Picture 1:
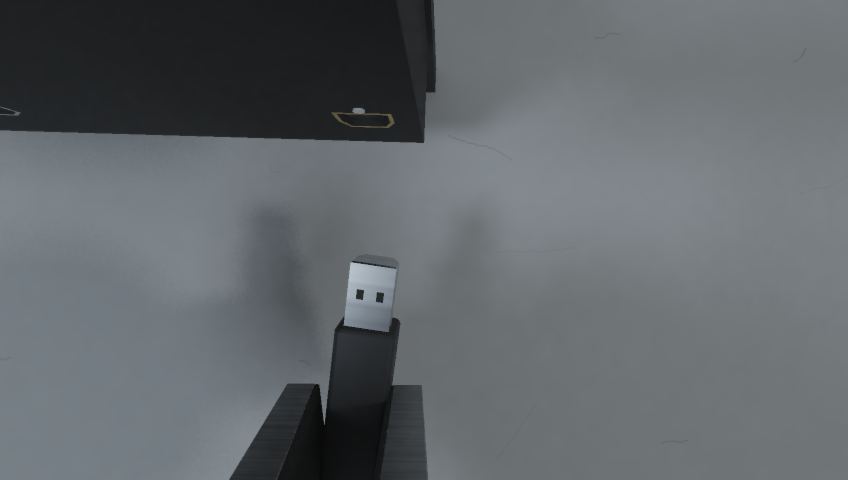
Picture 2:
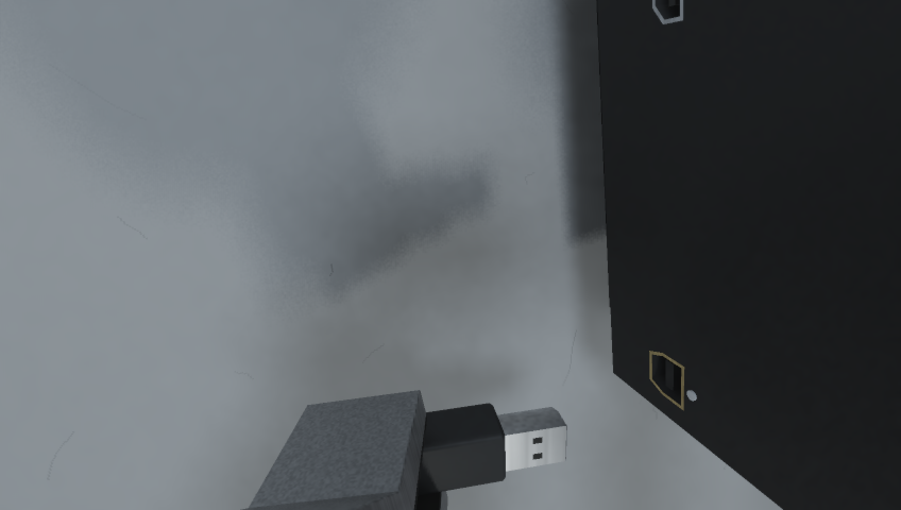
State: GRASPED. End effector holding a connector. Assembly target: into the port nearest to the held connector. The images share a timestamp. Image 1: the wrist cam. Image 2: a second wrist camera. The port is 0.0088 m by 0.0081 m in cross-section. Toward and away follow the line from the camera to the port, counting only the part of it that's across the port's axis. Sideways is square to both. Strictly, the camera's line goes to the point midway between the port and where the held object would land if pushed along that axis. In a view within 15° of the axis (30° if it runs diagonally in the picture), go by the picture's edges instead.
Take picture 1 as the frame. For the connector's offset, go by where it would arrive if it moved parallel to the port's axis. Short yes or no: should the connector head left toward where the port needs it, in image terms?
Yes

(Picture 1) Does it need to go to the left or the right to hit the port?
left

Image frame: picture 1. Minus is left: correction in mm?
-3 mm

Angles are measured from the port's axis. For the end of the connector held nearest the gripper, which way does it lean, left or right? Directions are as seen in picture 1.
left

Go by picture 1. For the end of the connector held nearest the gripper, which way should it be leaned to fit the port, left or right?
right

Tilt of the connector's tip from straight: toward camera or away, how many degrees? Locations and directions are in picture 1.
Toward, 10°
